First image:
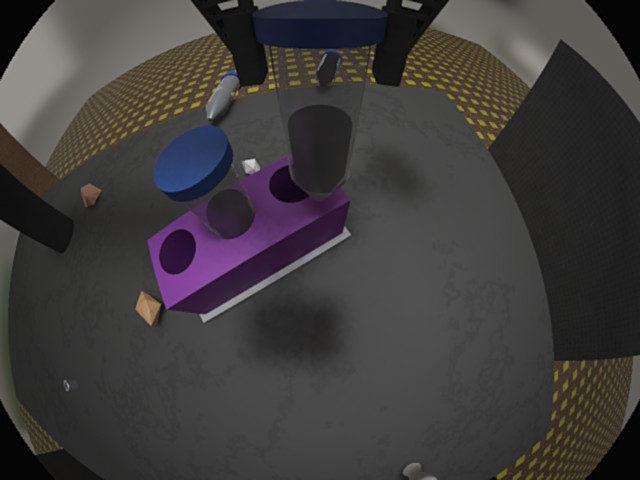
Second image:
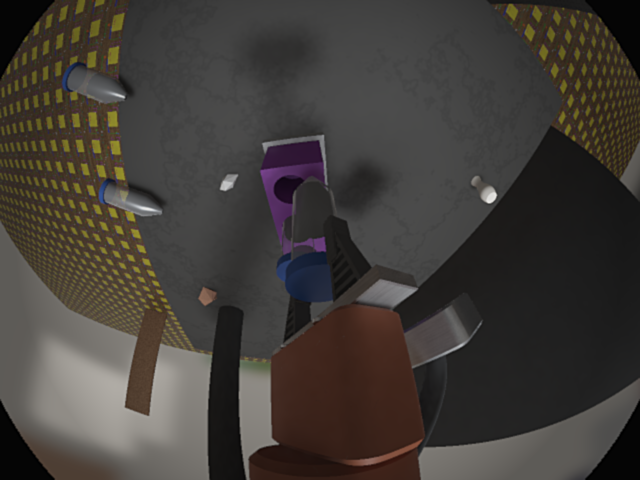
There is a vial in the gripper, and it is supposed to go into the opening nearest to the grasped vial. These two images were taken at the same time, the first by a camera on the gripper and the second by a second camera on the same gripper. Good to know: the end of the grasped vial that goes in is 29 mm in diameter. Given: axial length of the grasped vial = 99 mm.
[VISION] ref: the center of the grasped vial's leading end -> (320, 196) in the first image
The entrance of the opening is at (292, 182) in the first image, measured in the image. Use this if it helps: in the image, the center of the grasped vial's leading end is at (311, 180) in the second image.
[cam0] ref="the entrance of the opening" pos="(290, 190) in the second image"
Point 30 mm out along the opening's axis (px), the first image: (286, 148)
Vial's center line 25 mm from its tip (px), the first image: (320, 169)
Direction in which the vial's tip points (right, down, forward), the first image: [0.00, 0.35, 0.94]
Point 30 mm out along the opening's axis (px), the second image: (289, 212)
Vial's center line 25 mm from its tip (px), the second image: (313, 197)
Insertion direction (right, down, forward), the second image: [-0.07, -0.72, 0.69]
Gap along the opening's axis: 1.3 mm
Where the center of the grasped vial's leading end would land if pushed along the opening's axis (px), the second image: (311, 179)
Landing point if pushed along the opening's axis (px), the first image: (320, 197)
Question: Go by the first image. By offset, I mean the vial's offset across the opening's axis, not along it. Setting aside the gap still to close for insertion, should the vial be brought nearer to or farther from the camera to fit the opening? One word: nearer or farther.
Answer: farther
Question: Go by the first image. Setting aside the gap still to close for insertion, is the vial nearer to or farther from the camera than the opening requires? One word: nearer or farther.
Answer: nearer
